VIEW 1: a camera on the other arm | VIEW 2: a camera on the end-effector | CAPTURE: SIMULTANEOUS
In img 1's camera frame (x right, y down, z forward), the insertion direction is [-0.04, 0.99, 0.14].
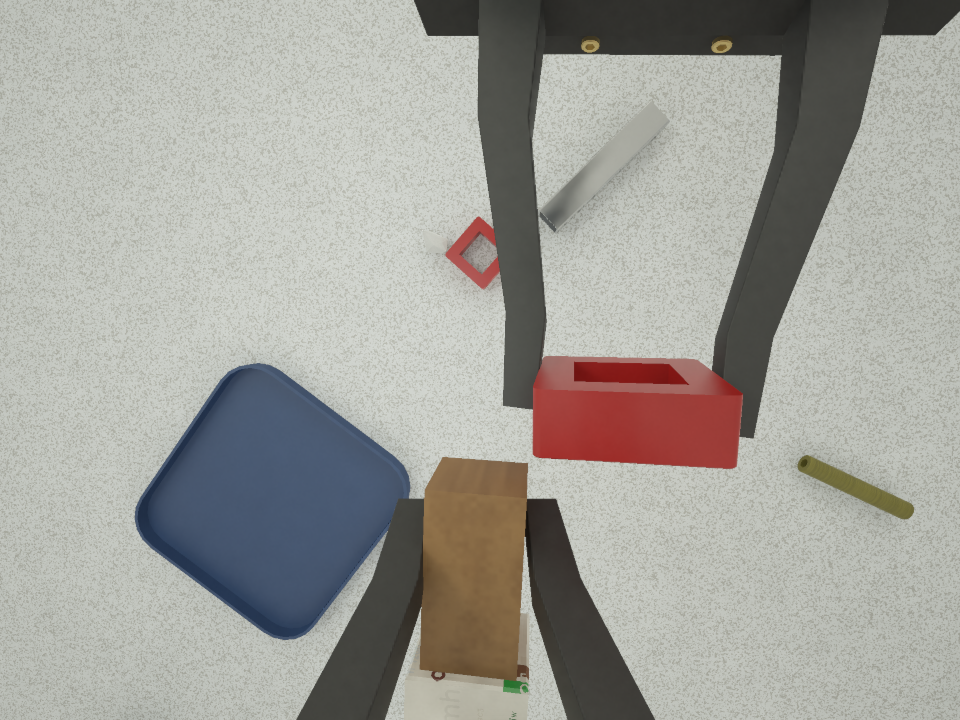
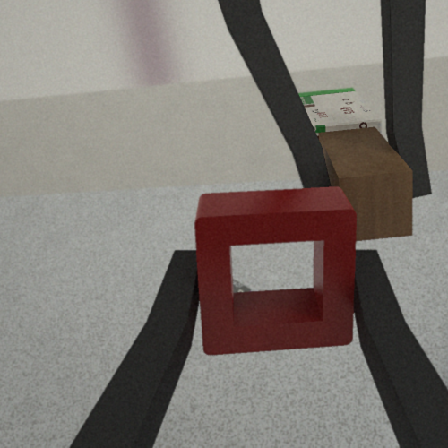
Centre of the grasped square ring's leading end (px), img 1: (622, 432)
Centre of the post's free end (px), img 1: (480, 475)
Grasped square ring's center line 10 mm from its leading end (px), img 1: (624, 388)
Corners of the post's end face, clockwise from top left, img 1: (442, 456), (528, 463), (526, 498), (424, 489)
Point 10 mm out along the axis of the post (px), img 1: (482, 432)
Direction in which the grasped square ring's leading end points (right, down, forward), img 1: [0.01, 0.98, 0.18]
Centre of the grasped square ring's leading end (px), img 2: (272, 254)
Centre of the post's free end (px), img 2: (376, 207)
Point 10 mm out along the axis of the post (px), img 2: (386, 225)
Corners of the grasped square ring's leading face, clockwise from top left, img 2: (198, 193), (343, 185), (340, 309), (206, 318)
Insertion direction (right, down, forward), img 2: [-0.03, -0.30, 0.95]
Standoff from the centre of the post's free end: 11 mm
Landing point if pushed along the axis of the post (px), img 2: (271, 232)
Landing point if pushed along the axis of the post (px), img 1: (618, 478)

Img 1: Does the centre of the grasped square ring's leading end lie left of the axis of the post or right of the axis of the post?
Right

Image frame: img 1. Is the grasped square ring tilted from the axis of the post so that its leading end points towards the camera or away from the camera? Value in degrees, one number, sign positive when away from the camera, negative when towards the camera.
+3

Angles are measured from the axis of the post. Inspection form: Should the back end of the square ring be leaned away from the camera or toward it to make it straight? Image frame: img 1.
The back end should be leaned 3° away from the camera.

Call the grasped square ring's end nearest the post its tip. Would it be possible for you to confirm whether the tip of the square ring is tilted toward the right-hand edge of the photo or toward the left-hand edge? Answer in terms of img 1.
It is tilted toward the right-hand edge.

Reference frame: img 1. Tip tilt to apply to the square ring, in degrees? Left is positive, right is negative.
+3°

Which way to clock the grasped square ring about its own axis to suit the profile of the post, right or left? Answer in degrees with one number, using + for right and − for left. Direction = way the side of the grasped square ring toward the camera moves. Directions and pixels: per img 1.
+5

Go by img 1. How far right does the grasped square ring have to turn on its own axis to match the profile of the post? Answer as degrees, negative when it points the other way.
+5

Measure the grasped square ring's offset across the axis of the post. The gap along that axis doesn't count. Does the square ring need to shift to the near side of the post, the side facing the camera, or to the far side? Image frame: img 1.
near

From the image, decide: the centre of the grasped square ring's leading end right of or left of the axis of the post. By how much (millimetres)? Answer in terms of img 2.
Left, 31 mm

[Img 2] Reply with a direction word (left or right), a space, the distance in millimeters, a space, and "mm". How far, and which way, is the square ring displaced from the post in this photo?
left 31 mm
